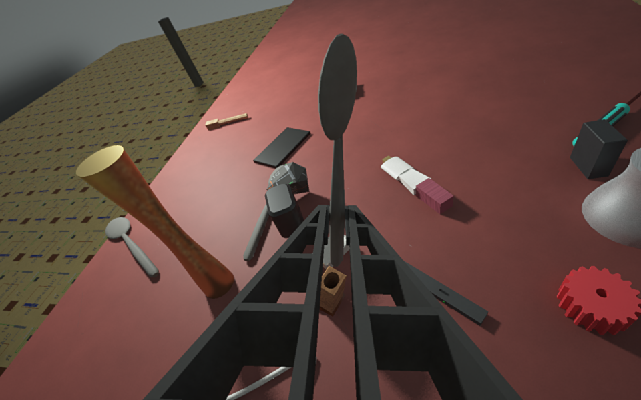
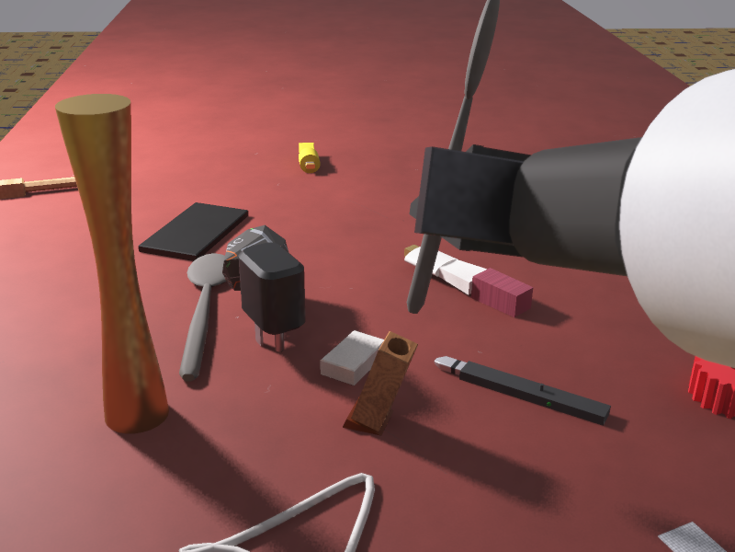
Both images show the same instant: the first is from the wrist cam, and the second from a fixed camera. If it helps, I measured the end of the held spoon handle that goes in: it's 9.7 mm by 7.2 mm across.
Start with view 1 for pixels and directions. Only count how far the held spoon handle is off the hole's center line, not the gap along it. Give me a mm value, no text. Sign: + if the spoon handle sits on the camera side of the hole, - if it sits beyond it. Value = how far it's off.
-5.6
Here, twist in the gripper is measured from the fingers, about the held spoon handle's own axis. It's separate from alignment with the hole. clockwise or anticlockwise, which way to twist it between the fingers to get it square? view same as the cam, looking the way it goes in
anticlockwise
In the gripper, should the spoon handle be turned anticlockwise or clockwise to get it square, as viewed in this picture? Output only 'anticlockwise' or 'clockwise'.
anticlockwise
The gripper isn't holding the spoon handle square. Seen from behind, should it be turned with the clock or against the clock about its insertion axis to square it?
It should be turned against the clock.
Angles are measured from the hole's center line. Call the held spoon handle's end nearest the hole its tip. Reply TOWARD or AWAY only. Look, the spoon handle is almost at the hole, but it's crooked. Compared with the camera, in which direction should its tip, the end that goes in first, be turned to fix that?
AWAY
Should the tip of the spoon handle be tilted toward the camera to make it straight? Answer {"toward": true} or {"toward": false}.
{"toward": false}
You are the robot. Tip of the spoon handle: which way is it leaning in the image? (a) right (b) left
a
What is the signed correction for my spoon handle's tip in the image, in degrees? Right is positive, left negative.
-3°
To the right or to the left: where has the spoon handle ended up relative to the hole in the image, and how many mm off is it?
To the right, 2.1 mm
